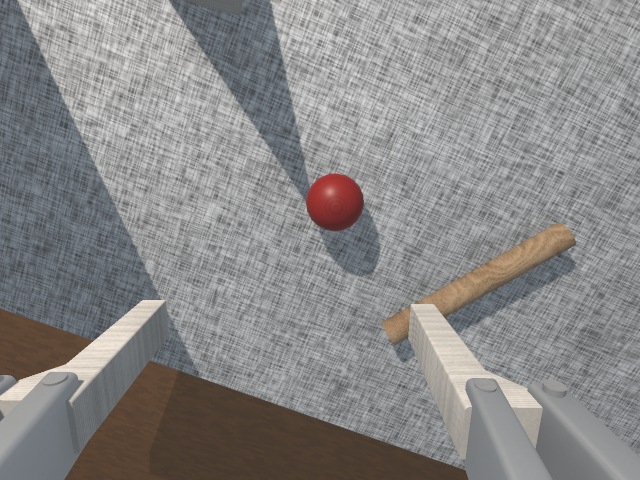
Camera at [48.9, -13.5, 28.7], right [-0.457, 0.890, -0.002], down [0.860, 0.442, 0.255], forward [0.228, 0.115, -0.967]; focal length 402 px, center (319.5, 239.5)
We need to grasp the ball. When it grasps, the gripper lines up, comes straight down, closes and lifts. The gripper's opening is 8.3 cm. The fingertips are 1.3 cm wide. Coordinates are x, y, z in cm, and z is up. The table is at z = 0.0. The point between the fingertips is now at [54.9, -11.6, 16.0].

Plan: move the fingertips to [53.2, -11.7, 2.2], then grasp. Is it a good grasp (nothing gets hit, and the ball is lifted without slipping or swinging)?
Yes
